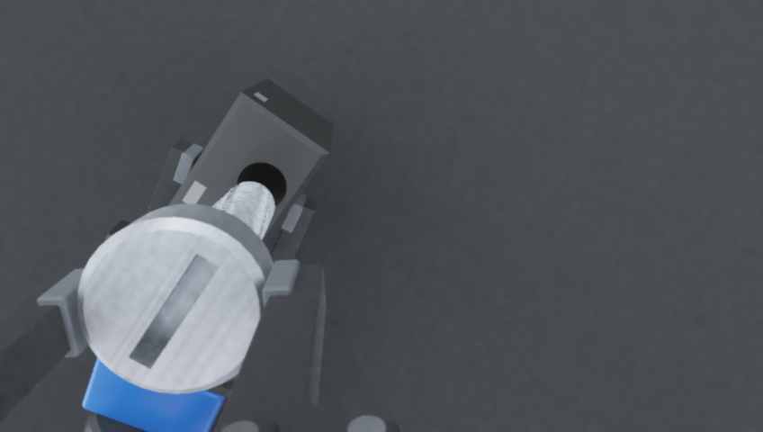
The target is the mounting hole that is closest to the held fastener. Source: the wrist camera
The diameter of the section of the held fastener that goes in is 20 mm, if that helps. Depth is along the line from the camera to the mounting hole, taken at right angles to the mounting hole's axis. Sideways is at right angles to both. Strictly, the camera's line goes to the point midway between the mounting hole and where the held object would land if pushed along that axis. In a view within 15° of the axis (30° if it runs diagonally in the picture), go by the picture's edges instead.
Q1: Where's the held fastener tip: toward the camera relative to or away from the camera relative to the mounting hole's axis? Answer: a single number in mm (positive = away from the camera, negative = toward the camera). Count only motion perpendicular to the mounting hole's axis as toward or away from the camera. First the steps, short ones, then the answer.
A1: Tip at (250, 204), mounting hole at (261, 186)
Gap along the axis ≈ 5.5 mm
Pushed straight in, it lands at (253, 200)
Its miss has a component of 16.8 px away from the camera
Scale that way ≈ 2.28 px/mm
Offset = 16.8 / 2.28 = 7.4 mm
=> 7.4

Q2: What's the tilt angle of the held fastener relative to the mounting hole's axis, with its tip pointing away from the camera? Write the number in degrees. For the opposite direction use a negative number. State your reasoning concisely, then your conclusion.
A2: If it were straight, the held fastener would be seen about 20° from end-on
It's seen about 13° from end-on
Its tail end leans 20 - 13 = 7° toward the camera, so its tip points away from the camera
=> 7
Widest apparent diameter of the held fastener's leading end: 45 px
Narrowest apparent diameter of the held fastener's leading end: 43 px
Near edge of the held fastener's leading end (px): (261, 185)
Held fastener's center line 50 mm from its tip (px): (229, 233)
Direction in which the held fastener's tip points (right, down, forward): [-0.10, -0.21, 0.97]
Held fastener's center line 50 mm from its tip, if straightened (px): (224, 250)
